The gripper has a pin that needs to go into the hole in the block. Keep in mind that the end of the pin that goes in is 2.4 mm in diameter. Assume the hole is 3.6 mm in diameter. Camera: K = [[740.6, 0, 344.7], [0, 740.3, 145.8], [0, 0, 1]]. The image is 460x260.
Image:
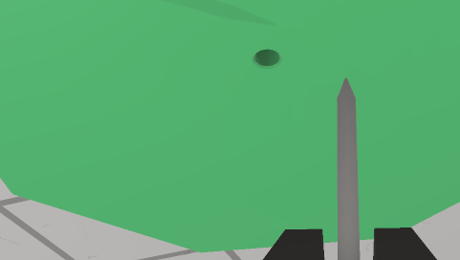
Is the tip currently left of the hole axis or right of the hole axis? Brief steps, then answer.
Tip at (346, 79), hole at (267, 59)
Gap along the axis ≈ 6.6 mm
Pushed straight in, it lands at (341, 41)
Its miss has a component of 75.6 px right
Scale that way ≈ 7.23 px/mm
Offset = 75.6 / 7.23 = 10.5 mm
So: Right
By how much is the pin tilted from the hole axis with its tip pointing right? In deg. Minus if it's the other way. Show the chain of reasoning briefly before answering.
Tip at (346, 79)
20 mm back along its center line: (347, 203)
If it were straight, that would be at (360, 211)
The difference has a component of 12.7 px left
At about 8.6 px/mm, that's 12.7 / 8.6 = 1.5 mm
Its tail end leans asin(1.5 / 20) = 4° that way, so its tip points right
So: 4
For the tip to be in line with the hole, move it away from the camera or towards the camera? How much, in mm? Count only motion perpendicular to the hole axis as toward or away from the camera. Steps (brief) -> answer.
Tip at (346, 79), hole at (267, 59)
Gap along the axis ≈ 6.6 mm
Pushed straight in, it lands at (341, 41)
Its miss has a component of 12.8 px towards the camera
Scale that way ≈ 4.84 px/mm
Offset = 12.8 / 4.84 = 2.6 mm
So: Away, 2.6 mm
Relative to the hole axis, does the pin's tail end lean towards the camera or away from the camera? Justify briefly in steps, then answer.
If it were straight, the pin would be seen about 51° from end-on
It's seen about 46° from end-on
Its tail end leans 51 - 46 = 5° towards the camera, so its tip points away from the camera
So: Towards
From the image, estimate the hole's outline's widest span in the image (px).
25 px
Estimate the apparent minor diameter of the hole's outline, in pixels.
17 px
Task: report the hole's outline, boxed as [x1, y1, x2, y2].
[254, 50, 280, 67]
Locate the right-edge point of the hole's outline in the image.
(280, 58)
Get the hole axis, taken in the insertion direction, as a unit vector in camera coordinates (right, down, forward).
[-0.08, -0.82, 0.56]
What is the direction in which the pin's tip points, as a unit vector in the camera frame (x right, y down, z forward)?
[-0.01, -0.77, 0.63]
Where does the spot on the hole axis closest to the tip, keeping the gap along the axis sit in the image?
(268, 96)
